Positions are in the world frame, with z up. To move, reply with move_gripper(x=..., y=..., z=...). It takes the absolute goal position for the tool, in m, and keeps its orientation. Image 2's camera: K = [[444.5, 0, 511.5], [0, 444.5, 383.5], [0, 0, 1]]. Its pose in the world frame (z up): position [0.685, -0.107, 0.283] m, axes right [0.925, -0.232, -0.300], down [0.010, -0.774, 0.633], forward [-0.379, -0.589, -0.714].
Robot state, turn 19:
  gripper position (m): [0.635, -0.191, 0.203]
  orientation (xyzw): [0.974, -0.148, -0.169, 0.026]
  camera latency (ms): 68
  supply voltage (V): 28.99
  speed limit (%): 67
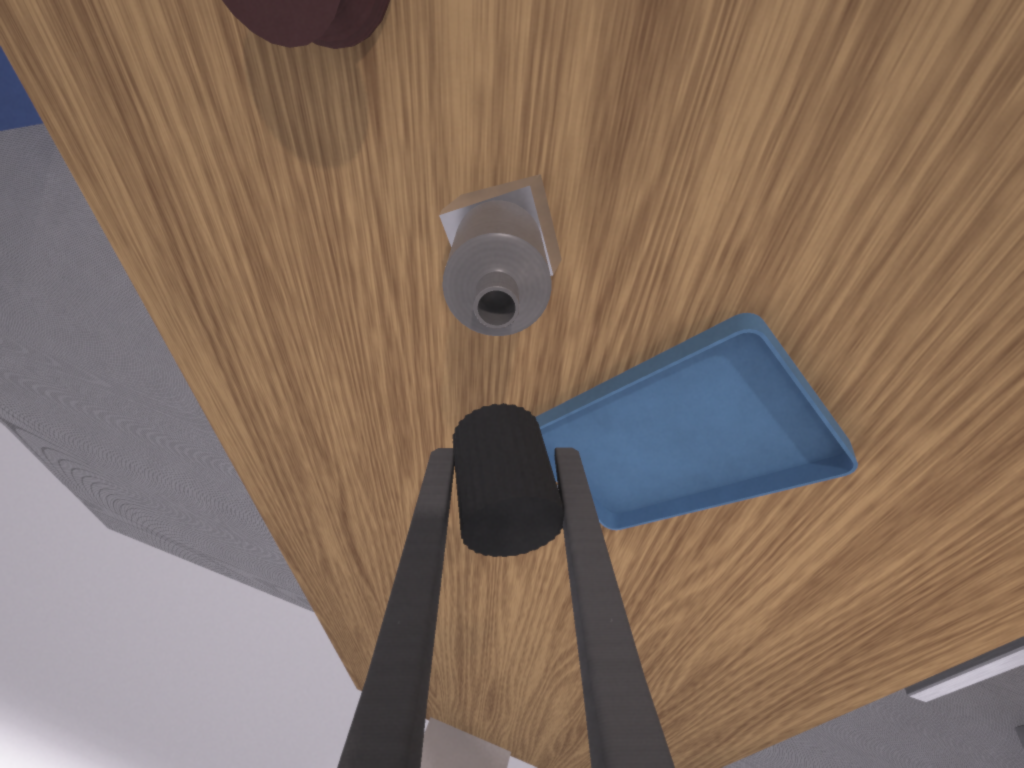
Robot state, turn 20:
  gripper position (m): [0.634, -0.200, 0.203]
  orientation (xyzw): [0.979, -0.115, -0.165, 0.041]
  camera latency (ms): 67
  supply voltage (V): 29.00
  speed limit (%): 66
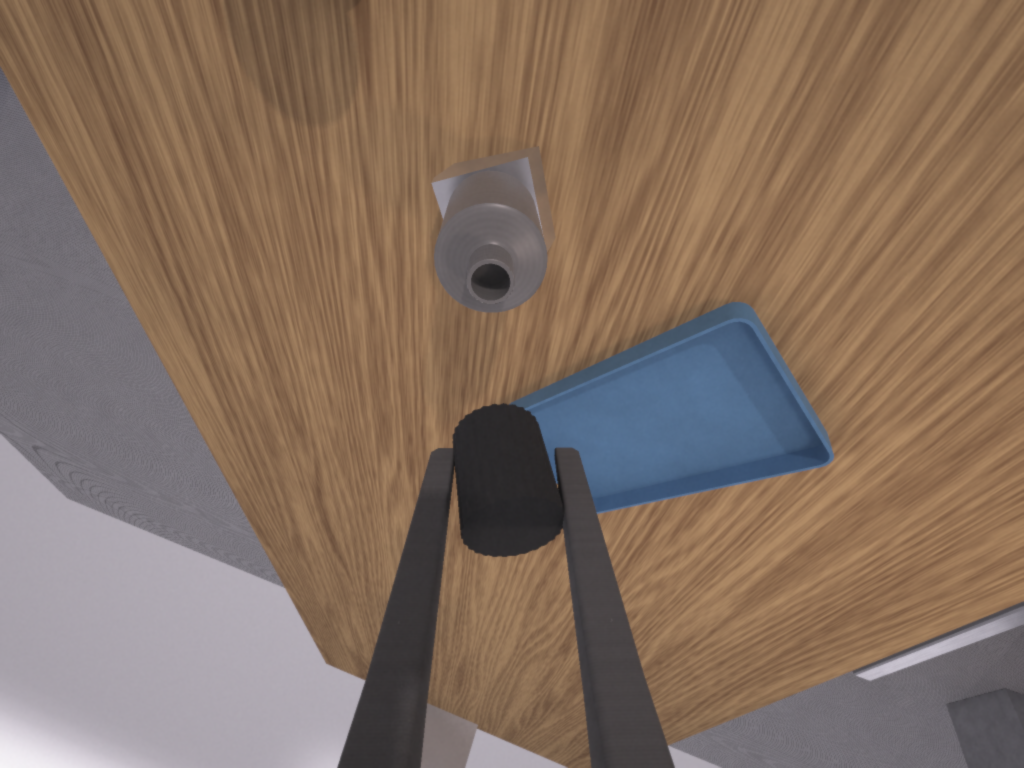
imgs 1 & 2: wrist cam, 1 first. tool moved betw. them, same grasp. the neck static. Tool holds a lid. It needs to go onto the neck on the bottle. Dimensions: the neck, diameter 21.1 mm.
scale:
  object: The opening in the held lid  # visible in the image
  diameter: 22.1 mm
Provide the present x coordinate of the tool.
0.634 m
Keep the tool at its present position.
move_gripper(x=0.634, y=-0.200, z=0.203)
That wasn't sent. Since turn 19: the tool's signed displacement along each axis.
[-0.001, -0.009, 0.000]
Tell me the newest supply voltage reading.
29.00 V
